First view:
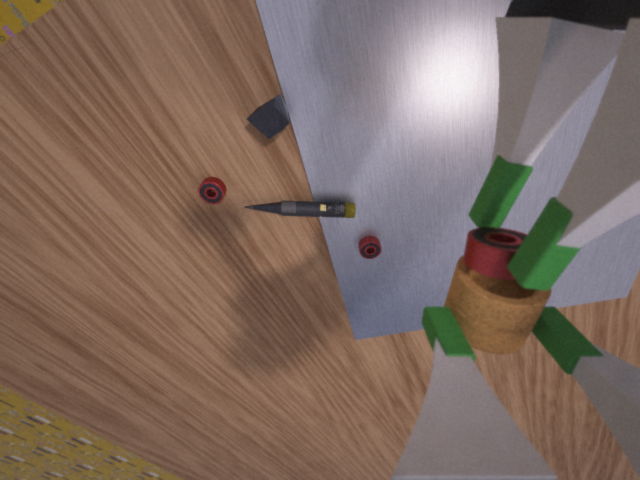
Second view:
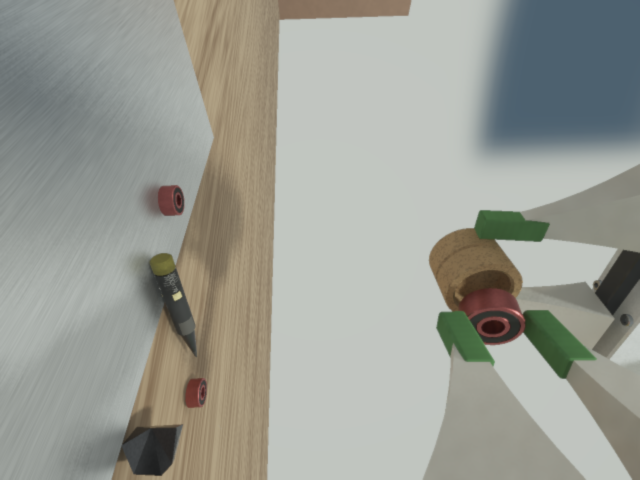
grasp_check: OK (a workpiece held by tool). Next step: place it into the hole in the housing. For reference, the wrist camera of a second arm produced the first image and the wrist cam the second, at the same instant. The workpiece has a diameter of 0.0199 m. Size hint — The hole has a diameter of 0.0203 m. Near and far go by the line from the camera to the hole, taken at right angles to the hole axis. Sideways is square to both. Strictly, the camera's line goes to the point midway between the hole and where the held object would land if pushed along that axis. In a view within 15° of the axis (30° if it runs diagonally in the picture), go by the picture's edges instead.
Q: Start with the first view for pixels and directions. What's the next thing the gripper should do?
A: Tilt the workpiece's tail end 7.0° right and 9.3° towards the camera, pivoting on its leading end. Shift the workpiece 2 mm right and 2 mm away from the camera. Then push it straight in.
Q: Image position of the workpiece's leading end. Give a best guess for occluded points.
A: (496, 264)
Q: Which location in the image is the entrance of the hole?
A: (502, 274)
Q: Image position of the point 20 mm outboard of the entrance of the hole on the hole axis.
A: (523, 222)
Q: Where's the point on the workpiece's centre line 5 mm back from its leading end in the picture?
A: (500, 250)
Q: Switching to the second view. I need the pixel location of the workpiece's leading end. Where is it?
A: (487, 308)
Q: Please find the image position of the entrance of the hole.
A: (483, 292)
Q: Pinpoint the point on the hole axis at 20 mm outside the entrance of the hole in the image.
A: (508, 336)
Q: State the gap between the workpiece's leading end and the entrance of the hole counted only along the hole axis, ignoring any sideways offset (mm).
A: 5 mm
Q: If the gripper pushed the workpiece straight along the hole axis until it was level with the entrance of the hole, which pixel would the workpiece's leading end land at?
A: (482, 298)
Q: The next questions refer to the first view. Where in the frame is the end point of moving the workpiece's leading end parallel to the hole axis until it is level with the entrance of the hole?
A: (492, 275)
